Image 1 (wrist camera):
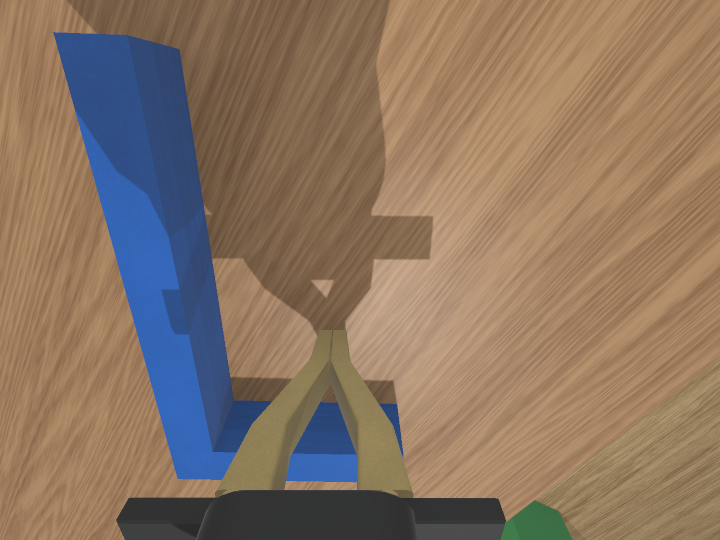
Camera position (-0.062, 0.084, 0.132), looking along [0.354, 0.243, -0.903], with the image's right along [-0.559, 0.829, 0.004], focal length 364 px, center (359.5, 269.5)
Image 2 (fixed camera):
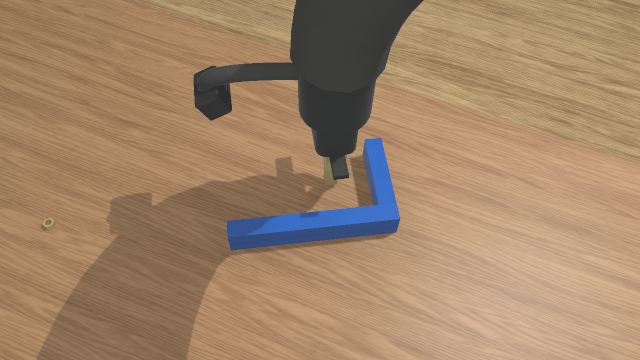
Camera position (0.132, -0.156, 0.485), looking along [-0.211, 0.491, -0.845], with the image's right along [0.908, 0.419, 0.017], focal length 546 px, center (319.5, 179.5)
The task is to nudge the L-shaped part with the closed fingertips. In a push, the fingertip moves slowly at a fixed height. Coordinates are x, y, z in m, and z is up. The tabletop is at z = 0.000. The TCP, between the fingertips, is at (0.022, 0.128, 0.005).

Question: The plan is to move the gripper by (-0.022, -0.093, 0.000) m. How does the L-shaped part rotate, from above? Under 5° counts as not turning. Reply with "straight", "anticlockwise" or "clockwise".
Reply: anticlockwise
